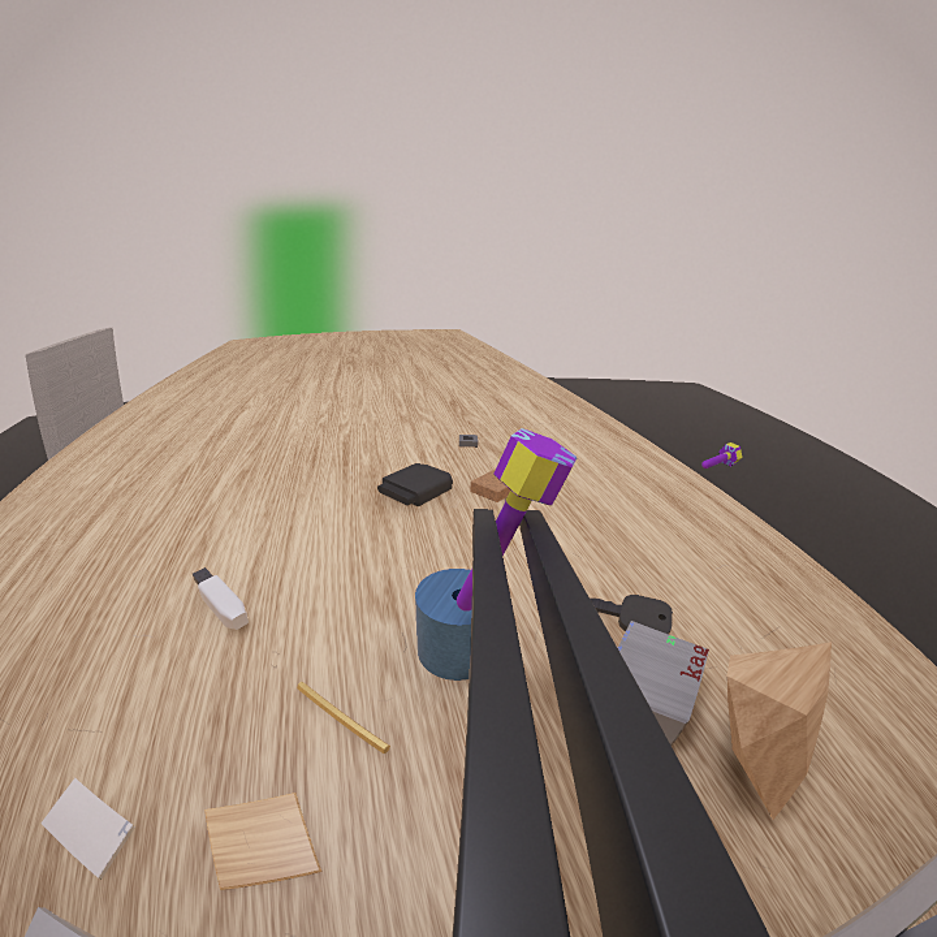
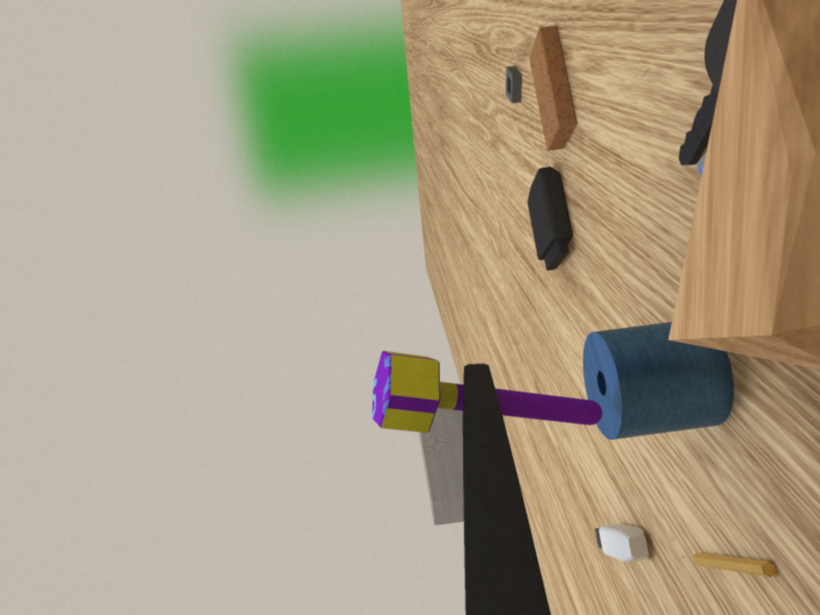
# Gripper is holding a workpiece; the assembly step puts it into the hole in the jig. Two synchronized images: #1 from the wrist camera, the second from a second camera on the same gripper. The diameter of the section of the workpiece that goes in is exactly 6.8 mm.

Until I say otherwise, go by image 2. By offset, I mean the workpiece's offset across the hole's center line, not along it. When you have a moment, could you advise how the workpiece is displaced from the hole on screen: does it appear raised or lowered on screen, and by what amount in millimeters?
Lowered, 8 mm
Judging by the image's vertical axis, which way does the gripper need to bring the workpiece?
Up
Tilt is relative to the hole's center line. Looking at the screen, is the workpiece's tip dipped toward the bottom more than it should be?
Yes
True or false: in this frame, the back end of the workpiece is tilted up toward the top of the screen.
True
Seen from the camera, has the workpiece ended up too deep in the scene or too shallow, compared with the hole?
Too shallow
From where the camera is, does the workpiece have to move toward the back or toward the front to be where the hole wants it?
back
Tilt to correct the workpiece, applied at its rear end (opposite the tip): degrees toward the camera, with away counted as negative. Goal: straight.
-14°
